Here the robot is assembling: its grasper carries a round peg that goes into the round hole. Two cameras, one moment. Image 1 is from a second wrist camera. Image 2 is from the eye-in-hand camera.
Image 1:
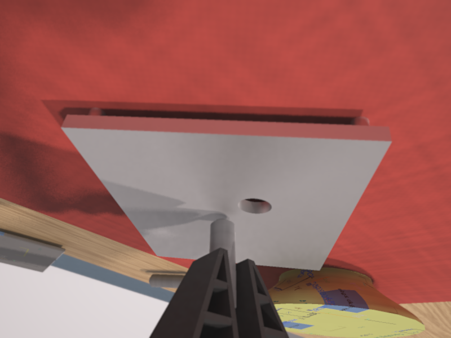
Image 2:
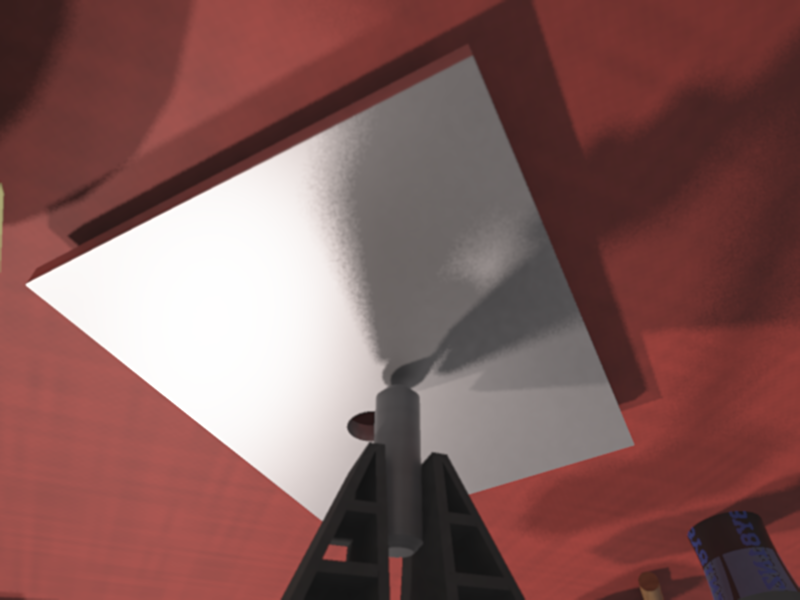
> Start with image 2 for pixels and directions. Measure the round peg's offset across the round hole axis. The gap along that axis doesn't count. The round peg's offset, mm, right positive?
6.3 mm
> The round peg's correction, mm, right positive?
-6.3 mm
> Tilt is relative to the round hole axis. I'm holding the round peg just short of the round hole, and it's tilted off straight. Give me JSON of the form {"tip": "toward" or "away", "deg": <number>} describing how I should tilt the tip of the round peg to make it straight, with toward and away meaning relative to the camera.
{"tip": "away", "deg": 9}
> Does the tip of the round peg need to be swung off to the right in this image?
No.
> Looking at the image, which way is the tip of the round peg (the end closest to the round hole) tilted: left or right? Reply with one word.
right
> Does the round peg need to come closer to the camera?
No.
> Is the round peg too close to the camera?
Yes.
